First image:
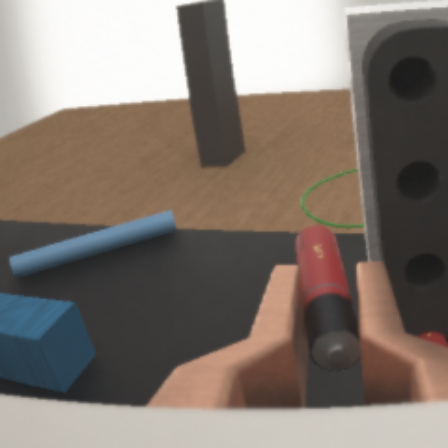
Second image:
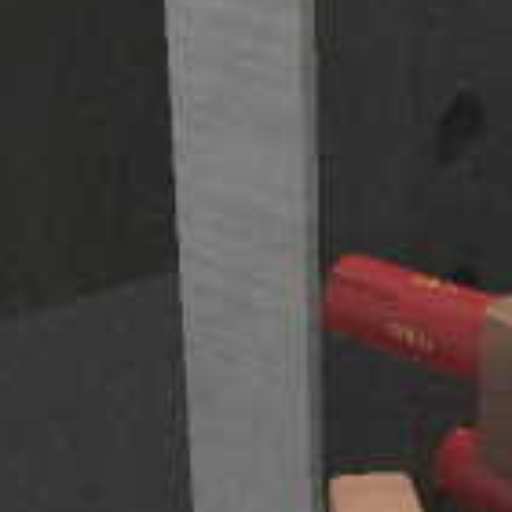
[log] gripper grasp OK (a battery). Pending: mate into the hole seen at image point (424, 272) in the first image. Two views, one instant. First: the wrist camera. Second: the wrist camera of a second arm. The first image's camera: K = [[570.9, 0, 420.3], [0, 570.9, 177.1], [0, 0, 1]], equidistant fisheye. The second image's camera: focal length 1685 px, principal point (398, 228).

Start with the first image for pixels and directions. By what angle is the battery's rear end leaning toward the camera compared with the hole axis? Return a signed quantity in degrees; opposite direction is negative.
-1.5
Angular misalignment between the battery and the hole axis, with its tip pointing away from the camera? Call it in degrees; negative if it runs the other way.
-1.5
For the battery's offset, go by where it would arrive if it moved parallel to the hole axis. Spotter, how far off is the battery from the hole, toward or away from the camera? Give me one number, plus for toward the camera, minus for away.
+15.3 mm
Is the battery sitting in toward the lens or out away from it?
in
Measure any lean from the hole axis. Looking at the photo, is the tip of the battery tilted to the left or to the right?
To the left.
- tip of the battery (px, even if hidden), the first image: (315, 242)
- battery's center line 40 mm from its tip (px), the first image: (334, 338)
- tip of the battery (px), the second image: (342, 292)
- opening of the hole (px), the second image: (457, 304)
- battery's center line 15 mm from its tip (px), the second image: (443, 325)
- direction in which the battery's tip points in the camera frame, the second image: [-0.84, -0.25, 0.48]
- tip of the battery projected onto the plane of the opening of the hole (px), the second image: (334, 289)
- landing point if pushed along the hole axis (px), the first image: (315, 240)
